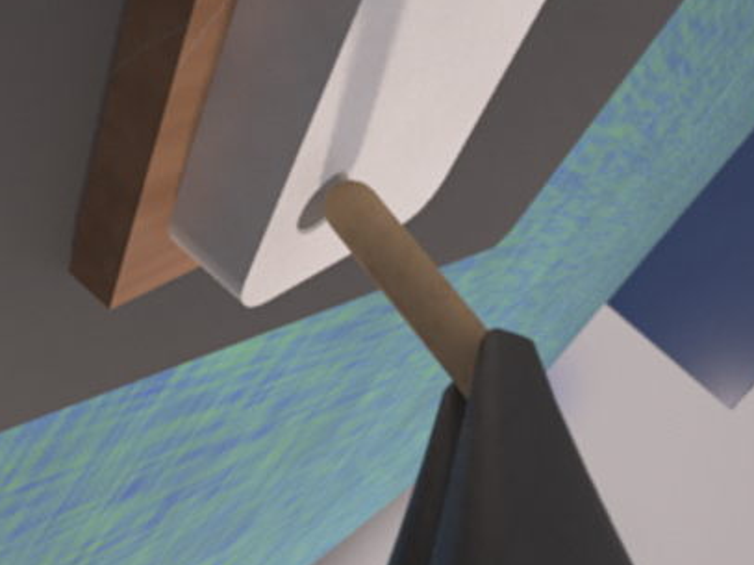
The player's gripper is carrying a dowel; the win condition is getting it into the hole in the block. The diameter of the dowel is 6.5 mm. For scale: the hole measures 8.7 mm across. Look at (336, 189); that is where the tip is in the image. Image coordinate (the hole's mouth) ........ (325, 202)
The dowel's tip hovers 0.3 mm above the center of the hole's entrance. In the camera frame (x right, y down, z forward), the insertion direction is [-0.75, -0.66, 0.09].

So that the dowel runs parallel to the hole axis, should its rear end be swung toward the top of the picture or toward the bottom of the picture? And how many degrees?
Up, 9°
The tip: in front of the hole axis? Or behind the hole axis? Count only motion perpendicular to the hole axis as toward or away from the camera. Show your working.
Tip at (336, 189), hole at (325, 202)
Gap along the axis ≈ 0.3 mm
Pushed straight in, it lands at (334, 187)
Its miss has a component of 3.0 px toward the viewer
Scale that way ≈ 3.05 px/mm
Offset = 3.0 / 3.05 = 1.0 mm
Final answer: In front
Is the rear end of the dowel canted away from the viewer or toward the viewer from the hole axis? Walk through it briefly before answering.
If it were straight, the dowel would be seen about 70° from end-on
It's seen about 62° from end-on
Its rear end leans 70 - 62 = 8° toward the viewer, so its tip points away from the viewer
Final answer: Toward
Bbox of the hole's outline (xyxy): [299, 172, 350, 232]
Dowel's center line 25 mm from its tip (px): (468, 352)
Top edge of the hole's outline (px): (349, 174)
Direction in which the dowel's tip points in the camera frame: [-0.61, -0.76, 0.22]
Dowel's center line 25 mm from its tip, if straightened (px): (499, 330)
